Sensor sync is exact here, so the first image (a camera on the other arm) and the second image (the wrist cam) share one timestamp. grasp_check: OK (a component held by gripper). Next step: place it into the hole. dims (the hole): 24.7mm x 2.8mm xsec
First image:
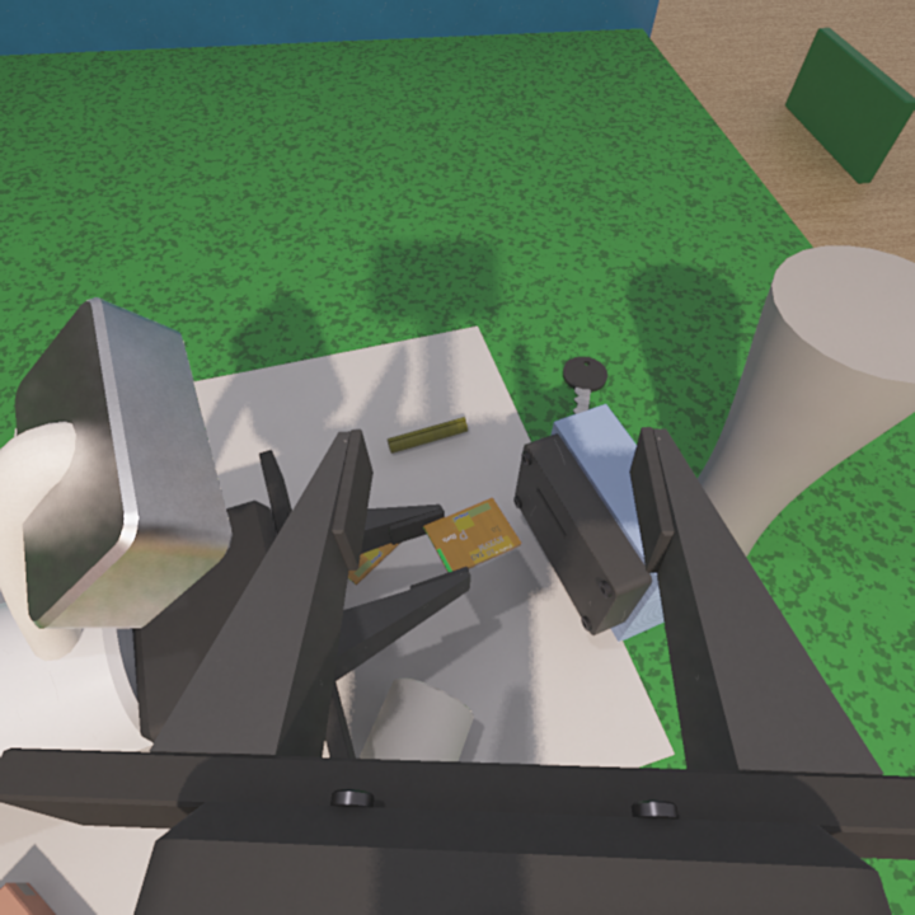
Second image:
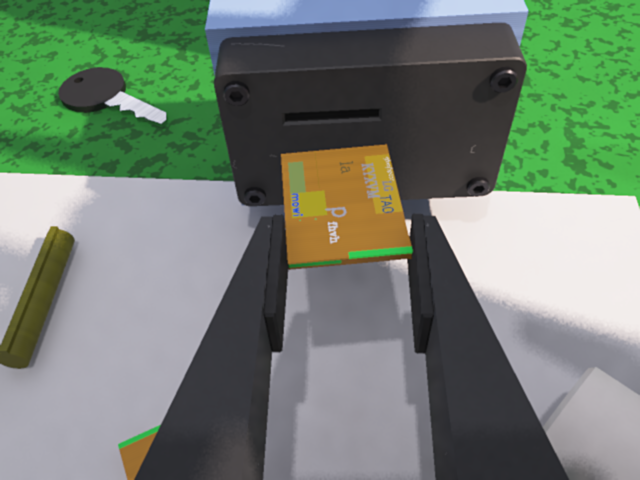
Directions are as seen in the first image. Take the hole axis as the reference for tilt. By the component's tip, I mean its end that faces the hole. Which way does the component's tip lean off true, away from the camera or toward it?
Away
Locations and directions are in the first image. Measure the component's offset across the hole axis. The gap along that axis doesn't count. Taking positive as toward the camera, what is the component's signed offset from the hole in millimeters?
+7 mm
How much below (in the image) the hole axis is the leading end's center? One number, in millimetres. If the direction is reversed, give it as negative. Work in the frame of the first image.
-3
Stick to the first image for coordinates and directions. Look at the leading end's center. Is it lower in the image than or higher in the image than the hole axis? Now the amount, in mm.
higher, 3 mm
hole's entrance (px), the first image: [550, 511]
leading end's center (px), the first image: [506, 520]
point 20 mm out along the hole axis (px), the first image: [508, 527]
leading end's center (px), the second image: [333, 152]
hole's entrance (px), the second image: [331, 116]
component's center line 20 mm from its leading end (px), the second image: [343, 216]
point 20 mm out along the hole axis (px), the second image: [334, 170]
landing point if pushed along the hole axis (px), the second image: [330, 94]
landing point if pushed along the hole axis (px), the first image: [553, 503]
